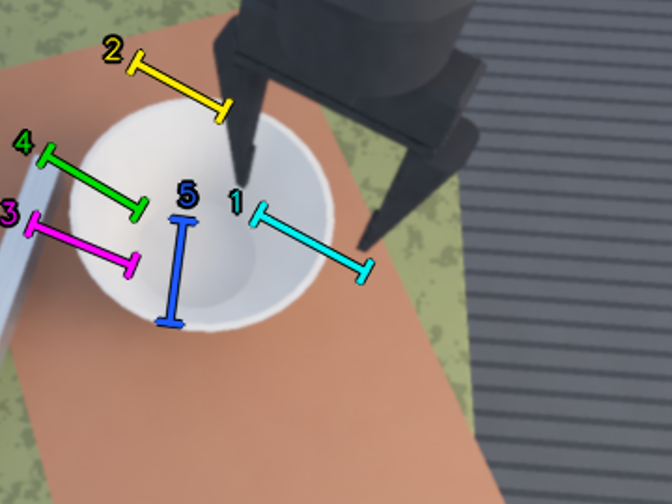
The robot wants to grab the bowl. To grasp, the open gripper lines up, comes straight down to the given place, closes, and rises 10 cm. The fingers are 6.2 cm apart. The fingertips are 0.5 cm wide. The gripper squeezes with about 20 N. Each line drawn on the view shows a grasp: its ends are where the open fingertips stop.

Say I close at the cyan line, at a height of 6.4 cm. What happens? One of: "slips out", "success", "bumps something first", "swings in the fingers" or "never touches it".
never touches it
